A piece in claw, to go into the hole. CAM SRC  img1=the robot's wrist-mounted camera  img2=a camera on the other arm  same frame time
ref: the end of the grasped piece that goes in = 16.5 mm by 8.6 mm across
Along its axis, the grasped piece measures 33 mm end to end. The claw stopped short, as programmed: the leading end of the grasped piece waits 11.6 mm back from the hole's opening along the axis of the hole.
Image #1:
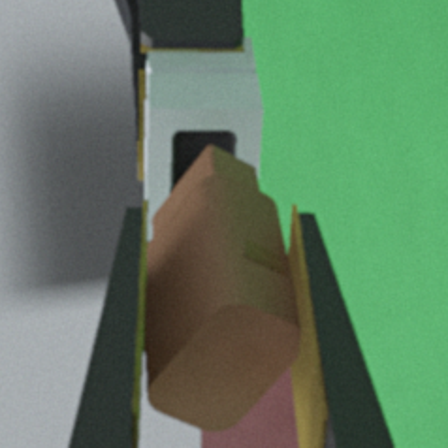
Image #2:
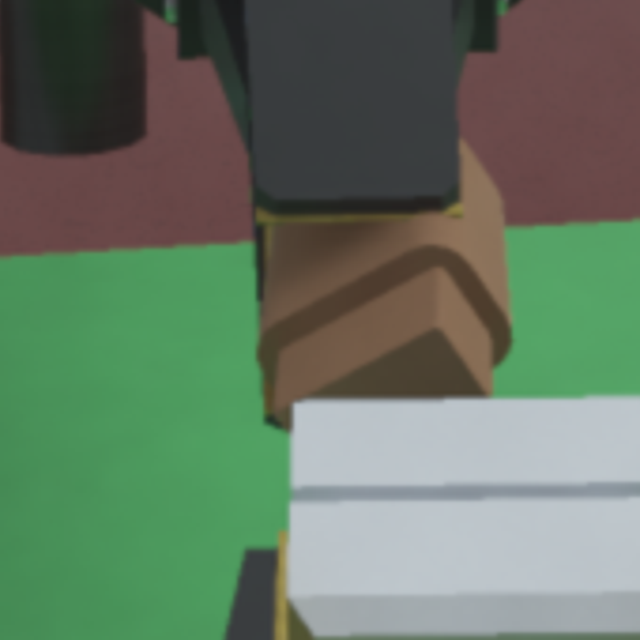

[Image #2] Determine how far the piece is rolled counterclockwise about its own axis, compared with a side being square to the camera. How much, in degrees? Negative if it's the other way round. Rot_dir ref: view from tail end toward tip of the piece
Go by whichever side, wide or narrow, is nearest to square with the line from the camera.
-33.3
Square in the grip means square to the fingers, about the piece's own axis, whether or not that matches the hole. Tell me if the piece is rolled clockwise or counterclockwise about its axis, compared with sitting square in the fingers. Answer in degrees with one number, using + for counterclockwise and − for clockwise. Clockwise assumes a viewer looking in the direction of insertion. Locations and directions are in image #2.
-31.6
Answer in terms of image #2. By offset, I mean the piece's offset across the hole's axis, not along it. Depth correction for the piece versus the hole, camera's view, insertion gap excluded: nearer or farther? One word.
farther
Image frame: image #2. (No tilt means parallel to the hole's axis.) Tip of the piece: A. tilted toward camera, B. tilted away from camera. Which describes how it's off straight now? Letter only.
A
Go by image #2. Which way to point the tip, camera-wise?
Away from the camera.
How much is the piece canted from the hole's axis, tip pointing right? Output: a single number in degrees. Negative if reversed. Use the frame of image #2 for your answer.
-1.7
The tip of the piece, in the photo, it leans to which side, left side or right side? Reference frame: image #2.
left
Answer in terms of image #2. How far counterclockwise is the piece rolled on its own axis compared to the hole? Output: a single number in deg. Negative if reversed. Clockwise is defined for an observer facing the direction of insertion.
-31.5
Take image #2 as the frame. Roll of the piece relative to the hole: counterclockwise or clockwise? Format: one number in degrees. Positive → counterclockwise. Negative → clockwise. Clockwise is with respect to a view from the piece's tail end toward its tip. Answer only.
-31.5
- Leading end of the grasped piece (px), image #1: (203, 191)
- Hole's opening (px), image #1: (202, 176)
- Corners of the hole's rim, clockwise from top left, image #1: (175, 132), (233, 133), (228, 219), (172, 219)
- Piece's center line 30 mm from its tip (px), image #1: (223, 350)
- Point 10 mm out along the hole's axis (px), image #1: (205, 218)
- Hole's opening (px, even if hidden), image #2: (467, 500)
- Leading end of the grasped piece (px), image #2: (382, 406)
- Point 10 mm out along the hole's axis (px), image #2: (461, 423)
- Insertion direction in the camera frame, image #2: [0.00, 0.39, -0.92]
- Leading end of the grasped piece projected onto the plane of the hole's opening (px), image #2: (385, 494)
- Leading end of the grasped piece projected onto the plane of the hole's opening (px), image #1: (199, 144)
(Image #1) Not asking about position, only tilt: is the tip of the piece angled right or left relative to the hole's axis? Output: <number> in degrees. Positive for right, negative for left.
-2.1
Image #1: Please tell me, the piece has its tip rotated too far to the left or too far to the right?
Too far to the left.
